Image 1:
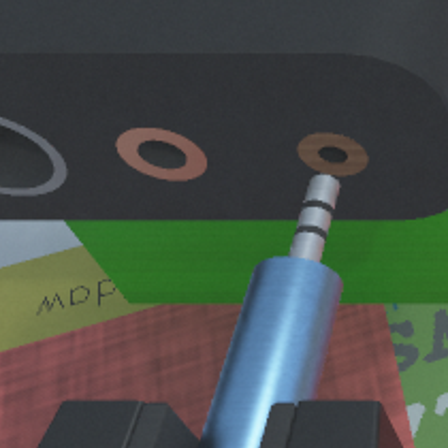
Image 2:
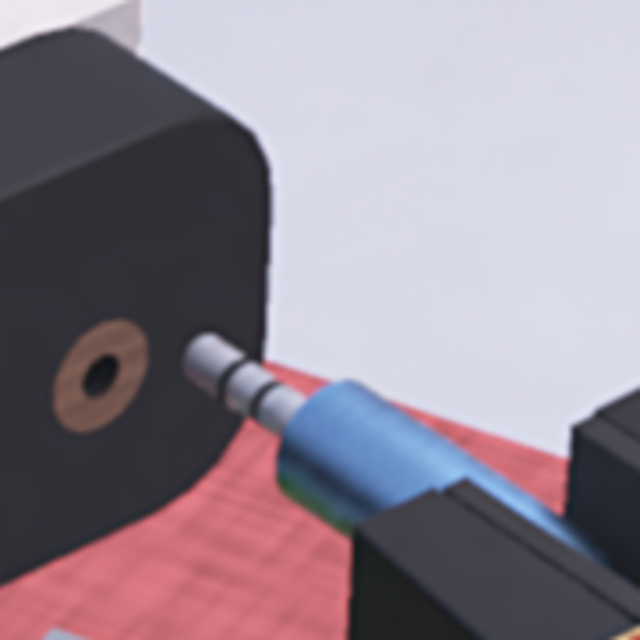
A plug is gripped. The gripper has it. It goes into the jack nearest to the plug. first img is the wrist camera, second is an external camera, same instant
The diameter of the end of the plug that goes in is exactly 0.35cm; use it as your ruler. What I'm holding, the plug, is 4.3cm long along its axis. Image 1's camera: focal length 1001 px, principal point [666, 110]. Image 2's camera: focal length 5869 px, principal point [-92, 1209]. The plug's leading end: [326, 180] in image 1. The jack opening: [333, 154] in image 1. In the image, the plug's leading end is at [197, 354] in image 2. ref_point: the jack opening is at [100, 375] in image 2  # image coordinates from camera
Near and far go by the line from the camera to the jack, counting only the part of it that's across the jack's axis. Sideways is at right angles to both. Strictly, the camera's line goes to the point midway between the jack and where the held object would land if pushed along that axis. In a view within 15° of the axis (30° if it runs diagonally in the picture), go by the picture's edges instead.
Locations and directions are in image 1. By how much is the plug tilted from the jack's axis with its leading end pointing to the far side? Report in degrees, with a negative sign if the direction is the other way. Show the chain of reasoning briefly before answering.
If it were straight, the plug would be seen about 55° from end-on
It's seen about 55° from end-on
Its rear end leans 55 - 55 = 0°
Answer: 0
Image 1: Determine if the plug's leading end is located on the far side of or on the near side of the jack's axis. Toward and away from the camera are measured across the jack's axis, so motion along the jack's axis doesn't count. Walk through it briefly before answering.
Image 1: leading end at [326, 180], jack at [333, 154]
Image 2: leading end at [197, 354], jack at [100, 375]
Let g be the gap along the axis, d the offset away from image 1's camera, and s the offset to the right in image 1
s ≈ 0.0 mm
In image 1 it looks 3.2 mm out along the axis: 0.81 g + 0.59 d = 3.2
In image 2 it looks -5.2 mm across the axis (down is positive): 0.92 d - 0.39 s = -5.2
Solving: g = 8.1 mm, d = -5.7 mm
Answer: near side
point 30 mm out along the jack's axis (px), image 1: [273, 366]
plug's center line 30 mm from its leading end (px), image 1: [260, 416]
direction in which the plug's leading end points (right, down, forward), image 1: [0.00, -0.76, 0.65]
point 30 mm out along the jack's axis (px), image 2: [372, 563]
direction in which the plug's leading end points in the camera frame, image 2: [-0.62, -0.53, 0.58]
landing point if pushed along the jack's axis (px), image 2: [125, 305]
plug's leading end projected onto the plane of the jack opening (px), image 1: [340, 129]
